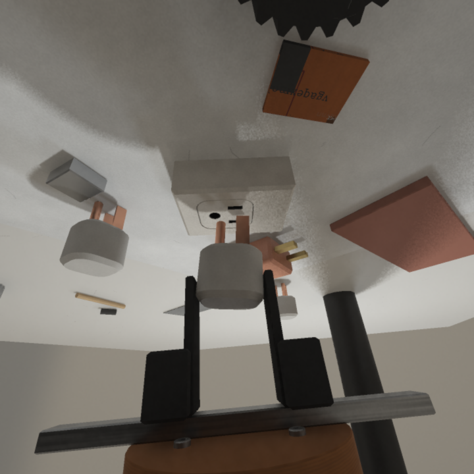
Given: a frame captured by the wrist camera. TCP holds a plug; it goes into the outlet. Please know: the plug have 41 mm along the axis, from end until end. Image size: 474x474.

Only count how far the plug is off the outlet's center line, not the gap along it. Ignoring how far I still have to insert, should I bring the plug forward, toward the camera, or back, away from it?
I should bring it back.
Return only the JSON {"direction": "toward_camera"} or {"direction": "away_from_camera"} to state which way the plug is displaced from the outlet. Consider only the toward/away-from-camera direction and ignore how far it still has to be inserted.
{"direction": "toward_camera"}
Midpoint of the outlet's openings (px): (225, 215)
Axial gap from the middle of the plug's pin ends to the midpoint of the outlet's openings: 6.9 mm
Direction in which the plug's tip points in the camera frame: [0.02, -0.87, 0.49]
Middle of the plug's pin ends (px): (232, 222)
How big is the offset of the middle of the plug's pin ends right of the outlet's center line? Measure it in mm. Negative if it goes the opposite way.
+3.4
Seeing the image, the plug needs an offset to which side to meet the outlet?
The left
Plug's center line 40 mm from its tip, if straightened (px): (236, 301)
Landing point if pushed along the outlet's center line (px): (232, 211)
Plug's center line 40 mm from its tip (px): (229, 301)
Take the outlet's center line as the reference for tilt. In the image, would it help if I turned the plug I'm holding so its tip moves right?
No
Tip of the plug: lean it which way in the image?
Left
